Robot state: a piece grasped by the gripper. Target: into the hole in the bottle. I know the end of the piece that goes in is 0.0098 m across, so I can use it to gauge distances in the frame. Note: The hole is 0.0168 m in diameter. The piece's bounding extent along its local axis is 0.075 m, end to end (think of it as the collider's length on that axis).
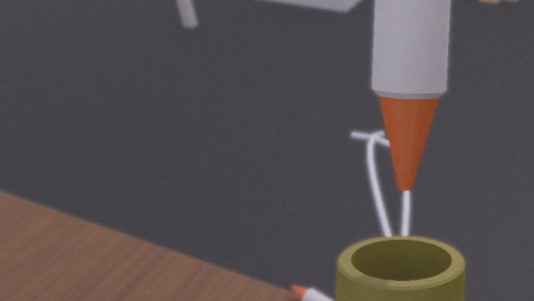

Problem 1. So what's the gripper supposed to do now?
It's lined up and straight, so slide it straight in.
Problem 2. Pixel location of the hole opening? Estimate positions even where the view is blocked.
(401, 258)
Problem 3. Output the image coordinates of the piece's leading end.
(404, 189)
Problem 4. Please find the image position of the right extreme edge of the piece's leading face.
(410, 189)
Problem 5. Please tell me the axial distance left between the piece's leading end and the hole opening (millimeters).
11.6
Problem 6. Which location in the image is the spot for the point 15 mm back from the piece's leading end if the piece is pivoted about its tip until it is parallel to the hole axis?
(408, 99)
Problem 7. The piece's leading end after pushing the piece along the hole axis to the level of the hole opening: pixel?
(401, 258)
